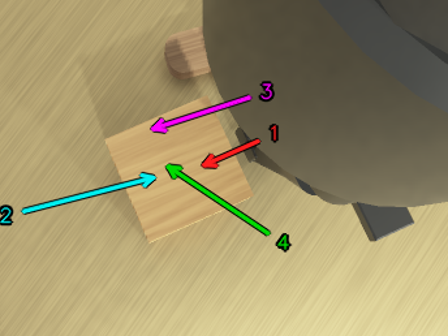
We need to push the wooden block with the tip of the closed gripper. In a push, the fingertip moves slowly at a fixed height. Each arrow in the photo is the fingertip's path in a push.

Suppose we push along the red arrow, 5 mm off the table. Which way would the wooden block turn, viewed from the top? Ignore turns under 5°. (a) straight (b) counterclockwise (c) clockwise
a
